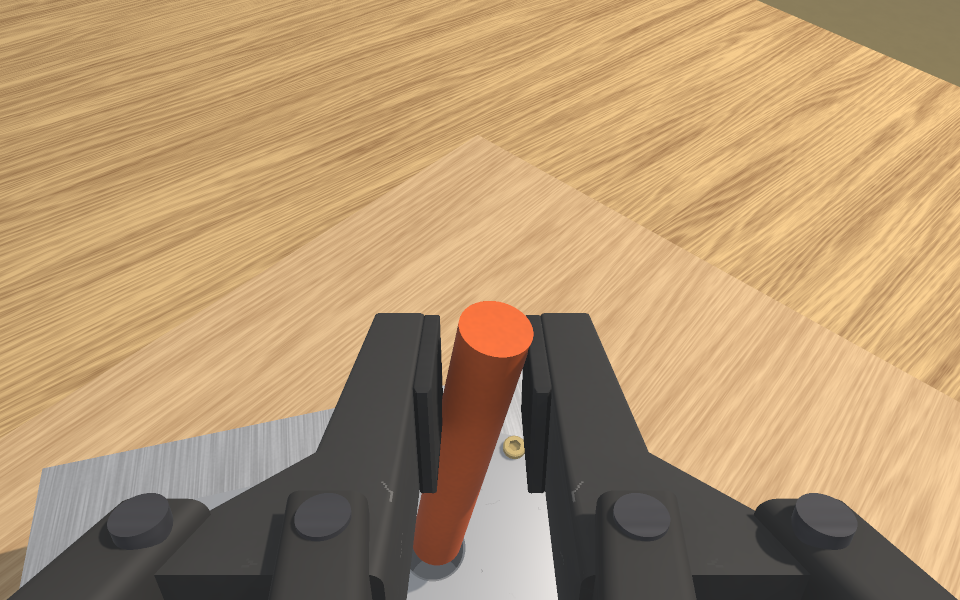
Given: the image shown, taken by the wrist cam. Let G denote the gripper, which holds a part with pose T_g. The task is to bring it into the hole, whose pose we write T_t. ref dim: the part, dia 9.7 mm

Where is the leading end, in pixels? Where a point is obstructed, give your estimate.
[436, 540]
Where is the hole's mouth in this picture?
[433, 547]
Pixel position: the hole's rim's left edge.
[404, 549]
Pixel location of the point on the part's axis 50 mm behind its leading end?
[479, 386]
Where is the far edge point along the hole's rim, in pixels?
[432, 518]
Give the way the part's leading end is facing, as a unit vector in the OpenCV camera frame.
[-0.17, 0.71, 0.69]
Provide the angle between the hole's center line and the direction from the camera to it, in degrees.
18 degrees
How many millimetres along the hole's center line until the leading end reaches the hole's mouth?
8.3 mm
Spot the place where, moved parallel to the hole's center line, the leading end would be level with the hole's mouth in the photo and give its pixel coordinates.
[437, 554]
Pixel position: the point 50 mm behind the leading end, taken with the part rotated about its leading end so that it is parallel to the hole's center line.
[433, 411]
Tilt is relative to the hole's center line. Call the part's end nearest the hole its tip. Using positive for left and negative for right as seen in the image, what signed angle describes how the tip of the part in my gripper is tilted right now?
8°
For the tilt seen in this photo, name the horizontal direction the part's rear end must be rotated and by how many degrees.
Left, 8°
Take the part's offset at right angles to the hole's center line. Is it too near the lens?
Yes
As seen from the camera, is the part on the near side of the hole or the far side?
near
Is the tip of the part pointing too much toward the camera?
Yes
